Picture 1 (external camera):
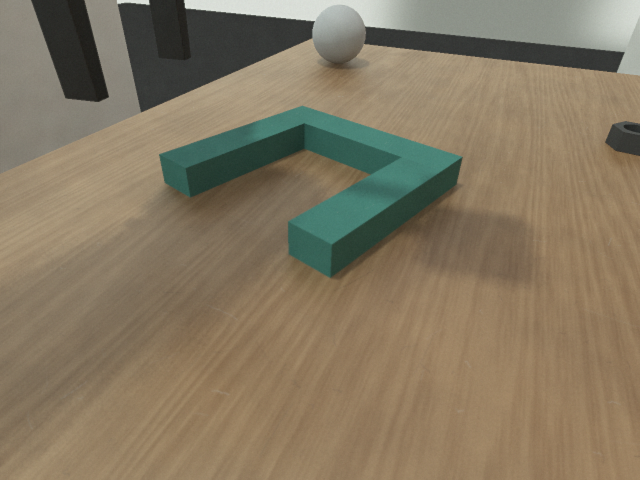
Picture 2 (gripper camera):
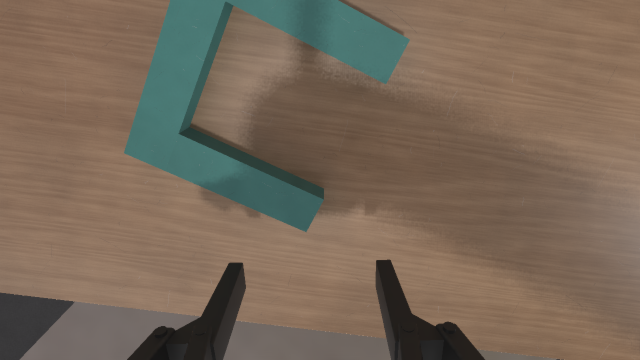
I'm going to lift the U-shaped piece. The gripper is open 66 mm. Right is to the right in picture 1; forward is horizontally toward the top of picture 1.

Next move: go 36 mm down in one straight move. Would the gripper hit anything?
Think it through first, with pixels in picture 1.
Path of the gripper's tip: (137, 74) to (152, 145)
Height above the table: 60 mm to 24 mm
Nothing is in the way.
Answer: No
